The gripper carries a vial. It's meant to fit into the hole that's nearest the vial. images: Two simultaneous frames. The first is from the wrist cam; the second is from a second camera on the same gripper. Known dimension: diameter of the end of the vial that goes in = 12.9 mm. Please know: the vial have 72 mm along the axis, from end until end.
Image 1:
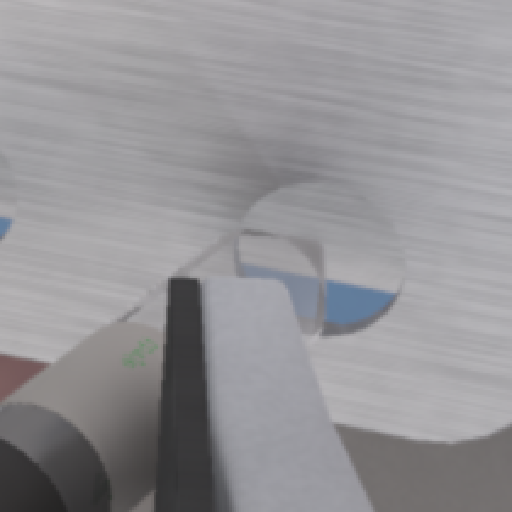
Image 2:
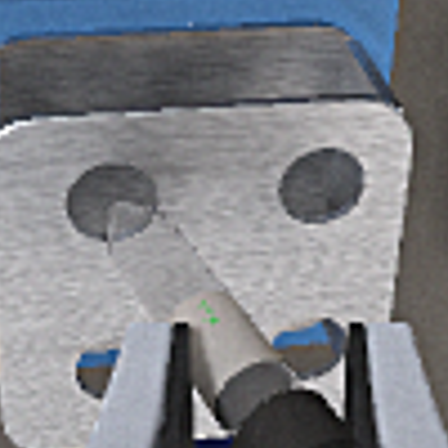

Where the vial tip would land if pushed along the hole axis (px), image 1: (311, 251)
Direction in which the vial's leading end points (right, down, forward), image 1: [0.57, -0.27, 0.78]
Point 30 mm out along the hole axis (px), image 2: (133, 305)

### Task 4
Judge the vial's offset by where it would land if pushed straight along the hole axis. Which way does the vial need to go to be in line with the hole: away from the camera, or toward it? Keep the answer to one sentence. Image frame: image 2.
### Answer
It needs to go toward the camera.

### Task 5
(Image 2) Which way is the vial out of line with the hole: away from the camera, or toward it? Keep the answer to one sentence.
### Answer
It is out of line away from the camera.
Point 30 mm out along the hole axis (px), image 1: (269, 408)

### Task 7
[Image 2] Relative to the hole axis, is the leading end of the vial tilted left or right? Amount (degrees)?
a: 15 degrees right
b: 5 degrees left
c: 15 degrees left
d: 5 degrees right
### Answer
c
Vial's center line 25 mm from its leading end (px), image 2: (175, 287)
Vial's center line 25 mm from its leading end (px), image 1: (195, 349)
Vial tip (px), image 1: (310, 253)

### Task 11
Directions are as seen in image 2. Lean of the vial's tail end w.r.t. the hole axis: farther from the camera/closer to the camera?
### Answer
Farther
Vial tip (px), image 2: (117, 208)
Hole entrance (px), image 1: (318, 260)
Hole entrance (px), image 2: (112, 203)
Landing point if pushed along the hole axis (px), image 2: (117, 206)

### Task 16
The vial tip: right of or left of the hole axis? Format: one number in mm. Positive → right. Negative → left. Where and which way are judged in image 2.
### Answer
0.7

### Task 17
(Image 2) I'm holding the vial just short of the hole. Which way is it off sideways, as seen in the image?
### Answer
Right.

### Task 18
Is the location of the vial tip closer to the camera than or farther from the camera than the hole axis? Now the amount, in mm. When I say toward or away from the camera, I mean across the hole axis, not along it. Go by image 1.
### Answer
0.7 mm closer

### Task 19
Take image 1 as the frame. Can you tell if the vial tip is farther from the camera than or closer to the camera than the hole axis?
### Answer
Closer

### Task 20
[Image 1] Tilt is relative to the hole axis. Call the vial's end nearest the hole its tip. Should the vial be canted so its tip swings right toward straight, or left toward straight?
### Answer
Left

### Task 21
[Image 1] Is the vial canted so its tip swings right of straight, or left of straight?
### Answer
Right
